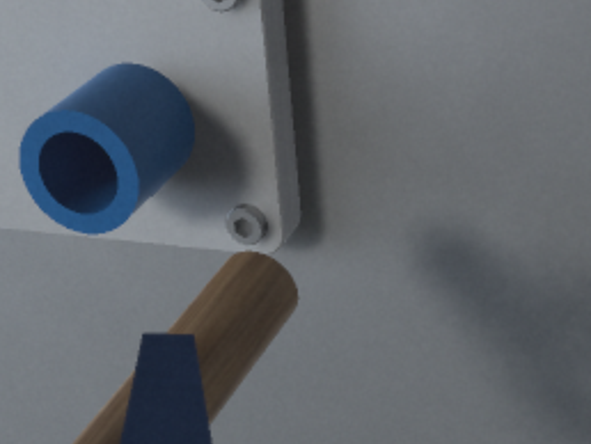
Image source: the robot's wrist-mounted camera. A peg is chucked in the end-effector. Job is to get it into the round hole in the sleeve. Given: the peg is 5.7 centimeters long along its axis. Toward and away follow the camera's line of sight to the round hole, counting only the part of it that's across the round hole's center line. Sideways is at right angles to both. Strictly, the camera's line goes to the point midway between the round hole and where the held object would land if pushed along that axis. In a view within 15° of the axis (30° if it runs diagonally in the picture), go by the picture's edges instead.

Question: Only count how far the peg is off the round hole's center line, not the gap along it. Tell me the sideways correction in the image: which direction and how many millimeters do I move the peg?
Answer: Left, 28 mm
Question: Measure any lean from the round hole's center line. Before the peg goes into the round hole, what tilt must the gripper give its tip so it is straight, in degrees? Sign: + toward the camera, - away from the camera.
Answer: -7°
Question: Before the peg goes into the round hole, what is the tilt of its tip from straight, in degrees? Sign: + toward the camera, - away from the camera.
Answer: +7°
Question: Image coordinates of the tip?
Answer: (259,286)
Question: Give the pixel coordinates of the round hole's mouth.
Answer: (77,173)
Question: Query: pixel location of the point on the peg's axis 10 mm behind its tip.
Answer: (224,331)
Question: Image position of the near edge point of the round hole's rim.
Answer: (101,146)
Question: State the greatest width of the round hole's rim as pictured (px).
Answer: 90 px
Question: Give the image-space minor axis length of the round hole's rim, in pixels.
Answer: 70 px
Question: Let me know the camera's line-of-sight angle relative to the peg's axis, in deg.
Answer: 44°
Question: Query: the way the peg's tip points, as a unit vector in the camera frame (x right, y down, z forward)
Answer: [0.48, -0.51, 0.71]
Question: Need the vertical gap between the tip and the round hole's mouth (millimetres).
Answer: 7 mm
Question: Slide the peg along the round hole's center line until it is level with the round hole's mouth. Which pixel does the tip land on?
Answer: (279,260)
